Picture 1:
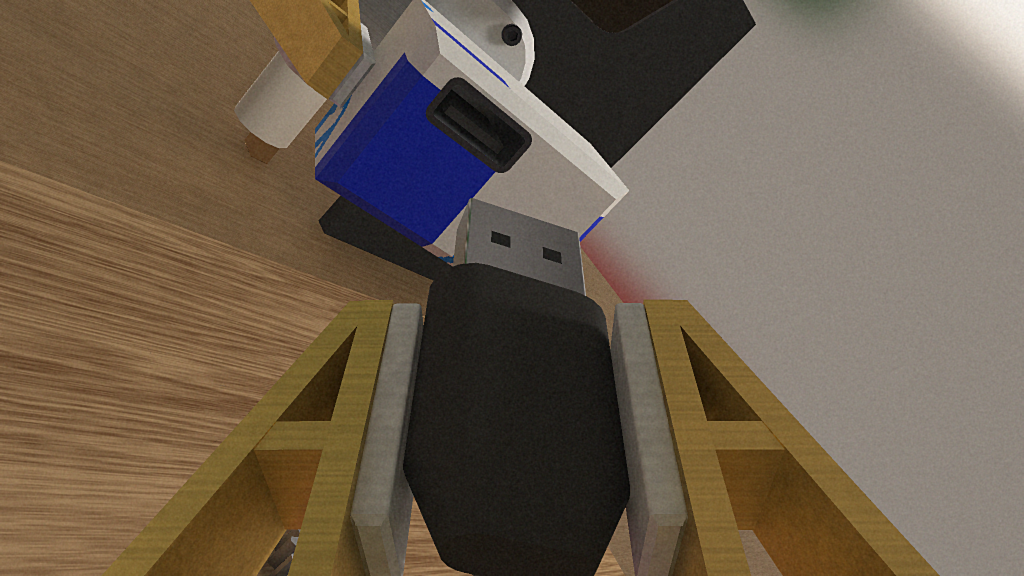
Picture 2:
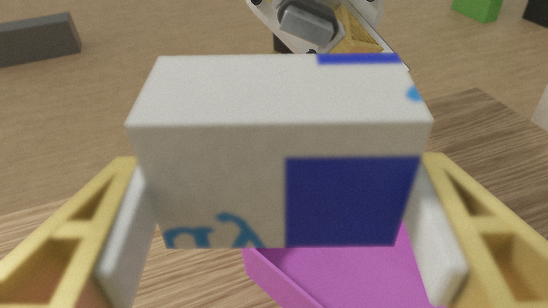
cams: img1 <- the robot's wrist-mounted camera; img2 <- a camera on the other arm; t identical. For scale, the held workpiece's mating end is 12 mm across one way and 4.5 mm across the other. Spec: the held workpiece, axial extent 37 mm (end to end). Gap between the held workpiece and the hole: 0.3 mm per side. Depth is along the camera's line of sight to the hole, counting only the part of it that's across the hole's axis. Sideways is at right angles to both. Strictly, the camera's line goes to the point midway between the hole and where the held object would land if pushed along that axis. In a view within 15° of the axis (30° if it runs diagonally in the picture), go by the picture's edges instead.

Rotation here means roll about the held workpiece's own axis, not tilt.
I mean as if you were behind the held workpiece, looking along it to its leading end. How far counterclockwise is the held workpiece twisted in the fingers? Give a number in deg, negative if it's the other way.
-21
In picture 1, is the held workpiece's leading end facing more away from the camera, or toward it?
away
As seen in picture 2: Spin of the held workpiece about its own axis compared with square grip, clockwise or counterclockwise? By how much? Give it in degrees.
counterclockwise, 21°
